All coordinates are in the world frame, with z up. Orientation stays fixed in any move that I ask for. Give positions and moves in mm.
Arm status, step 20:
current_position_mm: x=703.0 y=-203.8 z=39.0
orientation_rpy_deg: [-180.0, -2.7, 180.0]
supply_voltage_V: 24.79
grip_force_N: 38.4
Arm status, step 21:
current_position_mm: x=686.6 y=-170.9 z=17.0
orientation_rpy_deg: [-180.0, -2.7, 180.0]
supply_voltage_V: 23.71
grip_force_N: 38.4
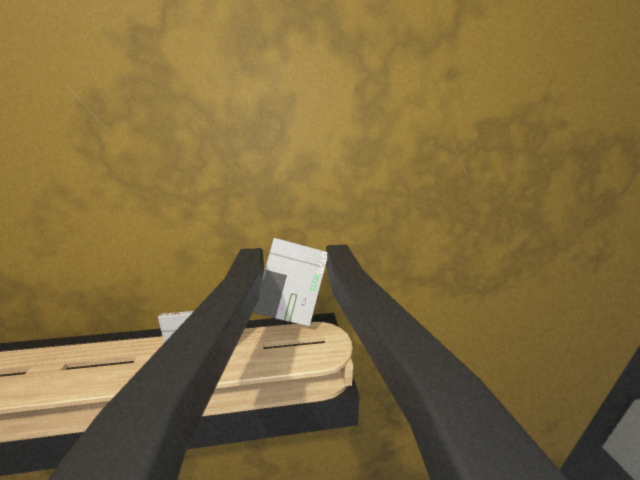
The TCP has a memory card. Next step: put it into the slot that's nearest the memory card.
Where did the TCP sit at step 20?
x=703.0 y=-203.8 z=39.0
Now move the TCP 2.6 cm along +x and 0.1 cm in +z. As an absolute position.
x=712.6 y=-170.9 z=18.0
